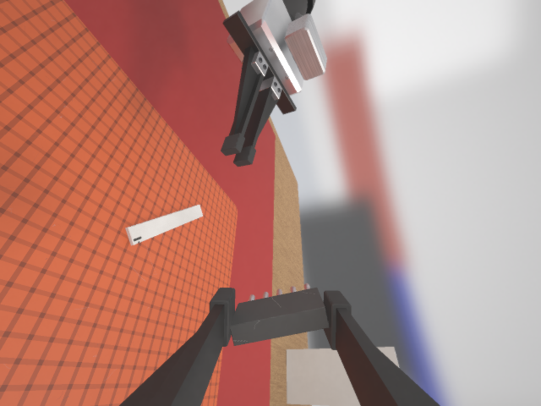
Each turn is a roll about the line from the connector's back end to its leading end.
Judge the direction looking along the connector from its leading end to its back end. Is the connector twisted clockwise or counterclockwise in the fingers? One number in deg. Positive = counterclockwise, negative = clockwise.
-13.7

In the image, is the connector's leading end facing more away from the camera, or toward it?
Away

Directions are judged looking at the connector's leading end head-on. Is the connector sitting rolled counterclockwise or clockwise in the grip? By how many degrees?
Clockwise, 13.7 deg

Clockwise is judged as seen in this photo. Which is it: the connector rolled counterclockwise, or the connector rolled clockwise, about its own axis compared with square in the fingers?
Counterclockwise
